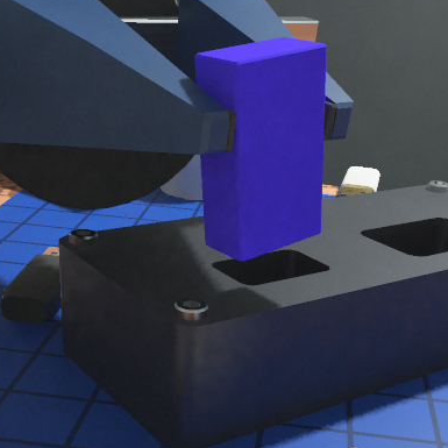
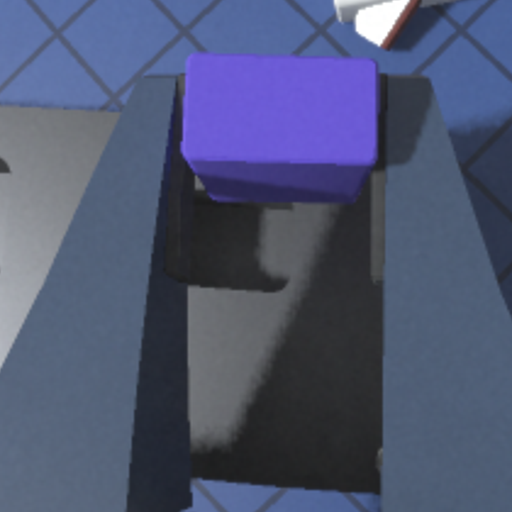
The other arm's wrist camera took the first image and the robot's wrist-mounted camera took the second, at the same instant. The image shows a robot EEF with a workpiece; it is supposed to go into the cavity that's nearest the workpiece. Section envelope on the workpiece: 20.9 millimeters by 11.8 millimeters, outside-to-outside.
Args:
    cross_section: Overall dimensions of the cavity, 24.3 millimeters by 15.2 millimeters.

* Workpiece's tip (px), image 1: (263, 239)
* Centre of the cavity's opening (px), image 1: (271, 266)
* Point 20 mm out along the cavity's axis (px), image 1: (280, 175)
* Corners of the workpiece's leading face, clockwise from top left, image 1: (203, 245), (283, 217), (323, 233), (241, 263)
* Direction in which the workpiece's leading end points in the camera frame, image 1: [0.04, 0.84, 0.55]
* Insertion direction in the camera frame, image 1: [-0.06, 0.87, 0.48]
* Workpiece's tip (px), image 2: (284, 161)
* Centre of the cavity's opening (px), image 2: (214, 238)
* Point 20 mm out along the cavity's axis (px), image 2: (183, 224)
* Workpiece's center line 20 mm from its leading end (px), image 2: (282, 134)
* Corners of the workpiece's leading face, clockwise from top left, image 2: (212, 119), (357, 123), (356, 204), (209, 200)
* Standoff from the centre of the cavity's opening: 11 mm
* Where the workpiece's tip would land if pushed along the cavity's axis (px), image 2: (294, 174)
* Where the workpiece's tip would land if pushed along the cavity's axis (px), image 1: (258, 292)
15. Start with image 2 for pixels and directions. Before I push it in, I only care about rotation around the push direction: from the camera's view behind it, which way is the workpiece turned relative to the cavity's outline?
Counterclockwise
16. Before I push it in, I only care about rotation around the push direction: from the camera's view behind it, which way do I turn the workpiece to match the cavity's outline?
Clockwise
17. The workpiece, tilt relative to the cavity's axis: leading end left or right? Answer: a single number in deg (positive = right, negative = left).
-7.4
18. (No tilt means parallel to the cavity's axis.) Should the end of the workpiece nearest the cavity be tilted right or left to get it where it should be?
right
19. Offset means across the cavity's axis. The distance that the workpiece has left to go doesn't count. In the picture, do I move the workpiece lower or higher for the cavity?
Move it lower in the picture.
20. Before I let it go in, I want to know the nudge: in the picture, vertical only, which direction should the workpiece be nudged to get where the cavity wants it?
Down
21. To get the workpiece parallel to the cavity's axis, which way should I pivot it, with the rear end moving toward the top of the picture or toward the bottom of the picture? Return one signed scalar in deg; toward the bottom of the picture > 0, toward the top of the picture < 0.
-0.4
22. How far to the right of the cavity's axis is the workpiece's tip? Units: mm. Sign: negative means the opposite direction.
12
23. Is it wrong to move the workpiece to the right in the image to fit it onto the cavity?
Yes
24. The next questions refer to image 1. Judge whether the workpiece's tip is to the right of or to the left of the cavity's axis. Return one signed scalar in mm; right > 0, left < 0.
-2
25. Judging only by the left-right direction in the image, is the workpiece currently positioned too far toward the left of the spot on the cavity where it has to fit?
Yes
